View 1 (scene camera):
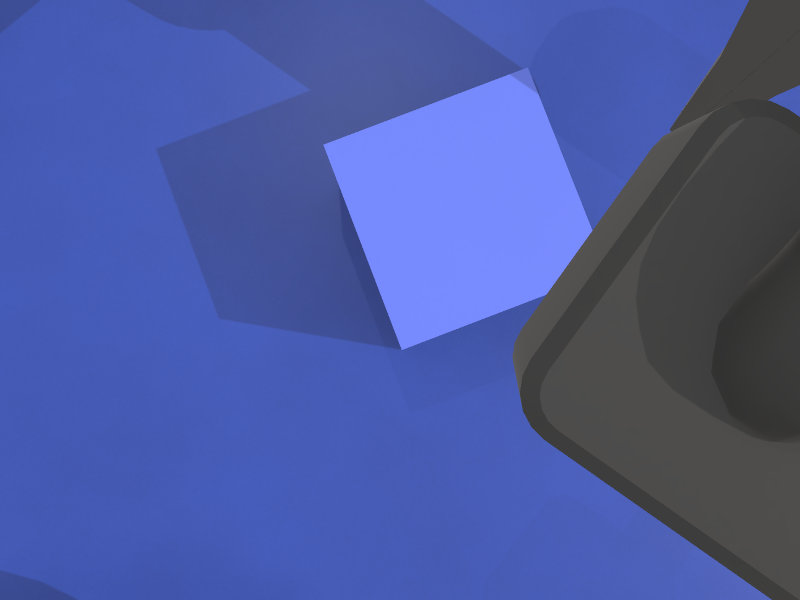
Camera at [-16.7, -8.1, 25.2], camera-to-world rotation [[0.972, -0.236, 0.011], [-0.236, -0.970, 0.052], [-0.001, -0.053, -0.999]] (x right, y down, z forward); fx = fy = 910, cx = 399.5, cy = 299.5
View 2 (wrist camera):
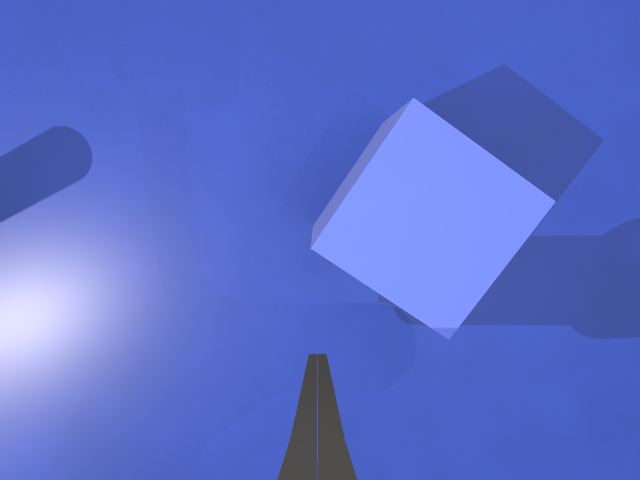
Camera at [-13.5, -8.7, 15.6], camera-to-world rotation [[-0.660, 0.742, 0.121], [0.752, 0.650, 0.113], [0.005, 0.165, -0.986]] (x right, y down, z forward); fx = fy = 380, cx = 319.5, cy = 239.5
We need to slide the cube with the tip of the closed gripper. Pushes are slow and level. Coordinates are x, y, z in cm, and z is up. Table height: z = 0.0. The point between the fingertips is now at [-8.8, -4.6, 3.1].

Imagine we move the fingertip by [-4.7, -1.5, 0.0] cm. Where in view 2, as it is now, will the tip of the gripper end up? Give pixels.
[378, 228]

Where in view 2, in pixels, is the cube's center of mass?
[411, 216]

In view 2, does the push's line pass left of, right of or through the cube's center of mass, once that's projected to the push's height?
Left of it

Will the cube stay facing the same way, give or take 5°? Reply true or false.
false

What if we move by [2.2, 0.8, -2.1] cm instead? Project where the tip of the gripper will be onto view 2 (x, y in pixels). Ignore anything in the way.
[296, 383]
